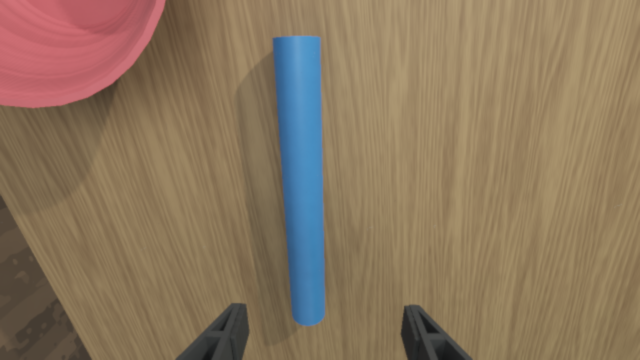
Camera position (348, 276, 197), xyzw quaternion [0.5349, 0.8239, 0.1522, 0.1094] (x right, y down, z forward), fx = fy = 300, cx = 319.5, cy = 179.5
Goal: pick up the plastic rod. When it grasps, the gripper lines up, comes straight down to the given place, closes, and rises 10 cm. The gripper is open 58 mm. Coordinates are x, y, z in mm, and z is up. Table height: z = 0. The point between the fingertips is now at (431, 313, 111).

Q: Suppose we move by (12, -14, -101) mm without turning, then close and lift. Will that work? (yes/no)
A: yes

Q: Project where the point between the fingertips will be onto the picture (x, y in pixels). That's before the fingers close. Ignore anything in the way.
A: (299, 209)
